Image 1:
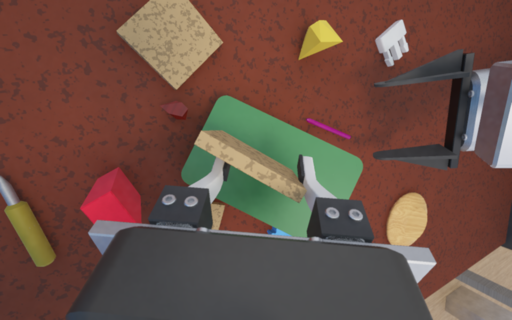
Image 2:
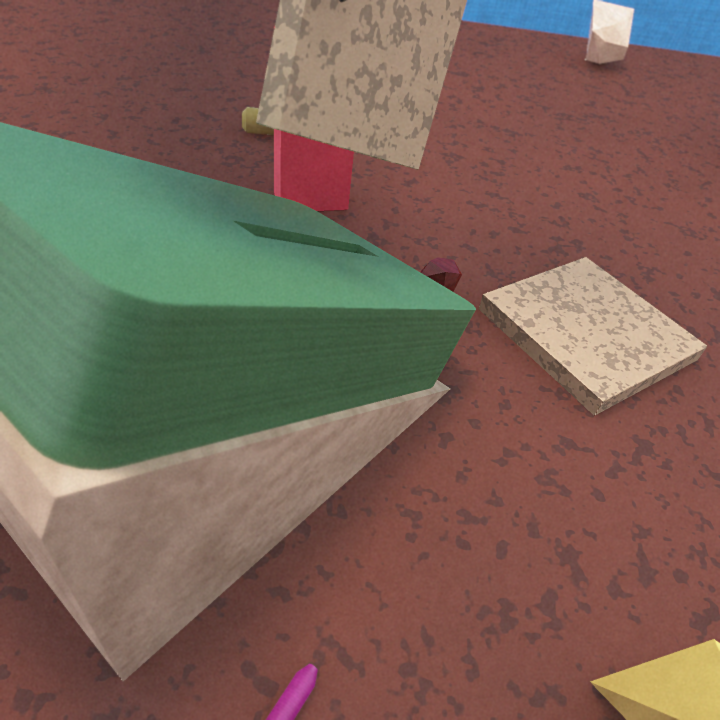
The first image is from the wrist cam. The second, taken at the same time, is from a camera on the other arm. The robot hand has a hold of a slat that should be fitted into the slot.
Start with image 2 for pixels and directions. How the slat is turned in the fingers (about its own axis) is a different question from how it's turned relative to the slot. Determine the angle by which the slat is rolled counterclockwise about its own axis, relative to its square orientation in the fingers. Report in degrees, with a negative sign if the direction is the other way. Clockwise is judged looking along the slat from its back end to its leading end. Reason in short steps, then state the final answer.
Across its leading end, its midline runs from (337, 147) to (359, 153)
Square in the fingers, that would run from (335, 146) to (361, 153)
So it's rolled about 26° clockwise
Final answer: -26

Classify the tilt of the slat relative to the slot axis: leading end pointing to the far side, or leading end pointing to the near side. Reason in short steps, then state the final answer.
If it were straight, the slat would be seen about 88° from end-on
It's seen about 90° from end-on
Its back end leans 90 - 88 = 2° to the far side, so its leading end points to the near side
Final answer: near side

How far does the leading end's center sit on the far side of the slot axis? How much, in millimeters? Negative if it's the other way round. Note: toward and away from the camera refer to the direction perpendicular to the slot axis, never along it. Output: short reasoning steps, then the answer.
Leading end at (348, 150), slot at (315, 241)
Gap along the axis ≈ 22.5 mm
Pushed straight in, it lands at (308, 242)
Its miss has a component of 4.5 px to the near side
Scale that way ≈ 0.78 px/mm
Offset = 4.5 / 0.78 = 5.8 mm
Final answer: -5.8

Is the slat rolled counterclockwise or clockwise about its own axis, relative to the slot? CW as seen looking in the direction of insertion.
clockwise

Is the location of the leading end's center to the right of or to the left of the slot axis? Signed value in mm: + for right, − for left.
-1.5

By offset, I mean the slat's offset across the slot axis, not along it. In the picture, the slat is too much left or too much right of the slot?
Too much left

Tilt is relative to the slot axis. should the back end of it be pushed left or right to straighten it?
right

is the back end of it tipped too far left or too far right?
left
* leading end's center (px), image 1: (254, 154)
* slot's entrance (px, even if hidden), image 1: (247, 156)
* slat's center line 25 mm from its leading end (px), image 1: (253, 159)
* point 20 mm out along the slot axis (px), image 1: (245, 154)
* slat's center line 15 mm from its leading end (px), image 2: (366, 77)
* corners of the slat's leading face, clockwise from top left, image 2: (255, 123), (278, 130), (418, 170), (398, 164)
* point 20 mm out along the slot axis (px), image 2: (350, 162)
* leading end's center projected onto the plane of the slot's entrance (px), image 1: (255, 157)
